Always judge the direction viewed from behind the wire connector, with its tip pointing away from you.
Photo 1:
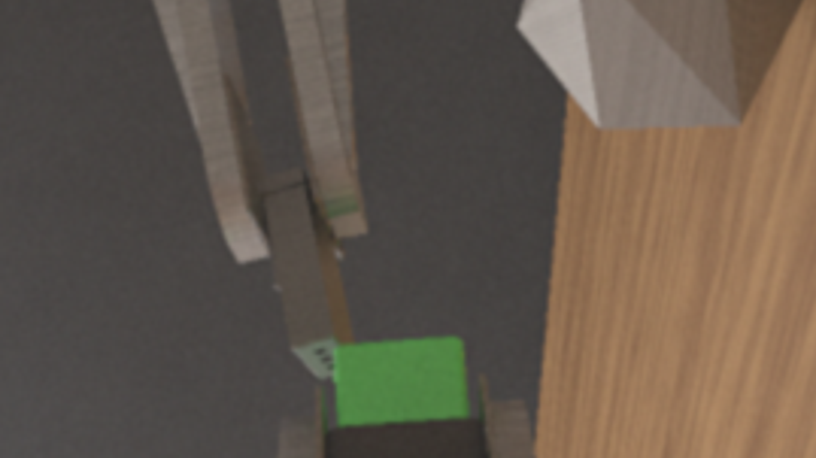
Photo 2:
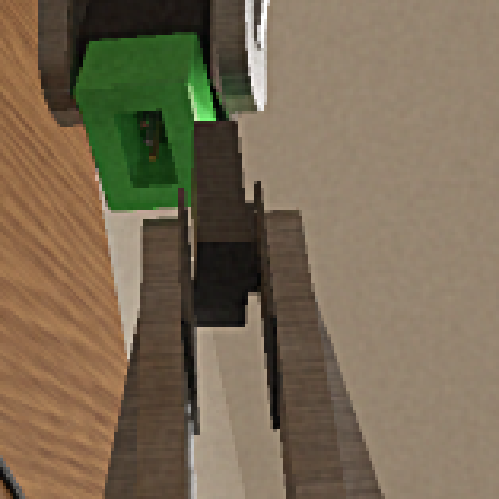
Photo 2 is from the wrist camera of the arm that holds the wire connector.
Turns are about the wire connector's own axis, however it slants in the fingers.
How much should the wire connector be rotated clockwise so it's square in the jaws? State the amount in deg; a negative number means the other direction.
-6
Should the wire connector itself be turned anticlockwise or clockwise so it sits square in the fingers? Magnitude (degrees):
anticlockwise, 6 degrees
